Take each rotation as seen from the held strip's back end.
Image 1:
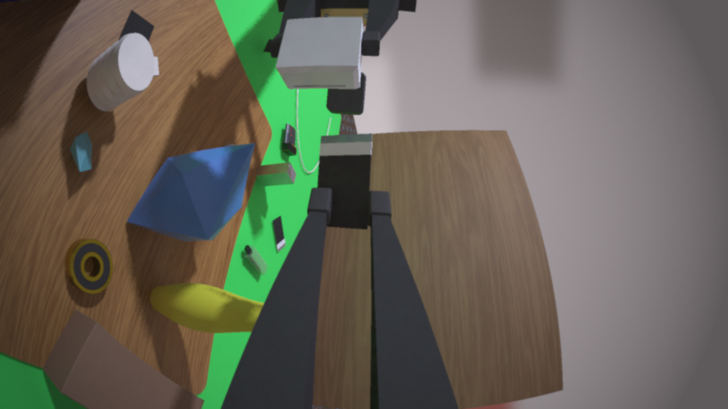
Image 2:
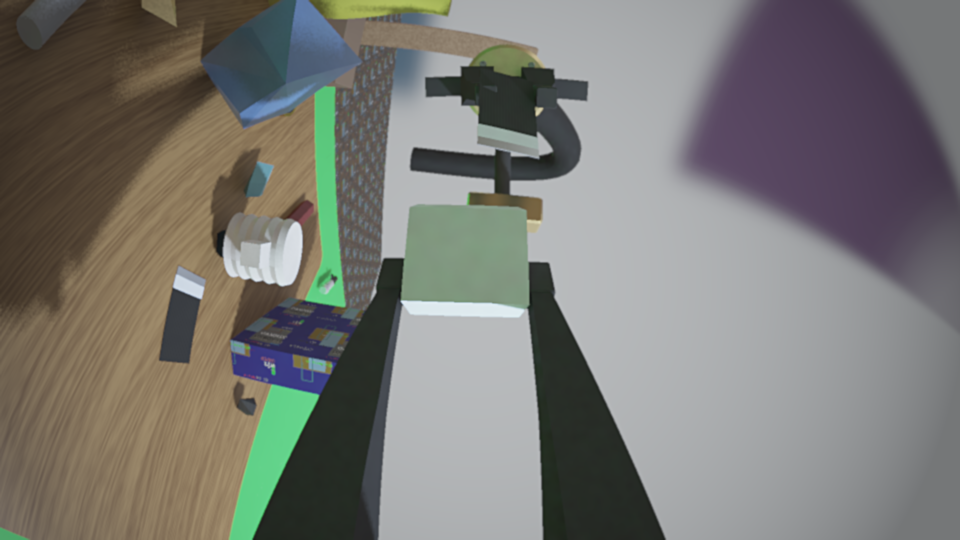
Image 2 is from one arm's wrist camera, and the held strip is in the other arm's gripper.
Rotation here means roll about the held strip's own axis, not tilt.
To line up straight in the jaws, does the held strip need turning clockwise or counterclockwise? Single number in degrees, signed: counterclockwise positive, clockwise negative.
-19
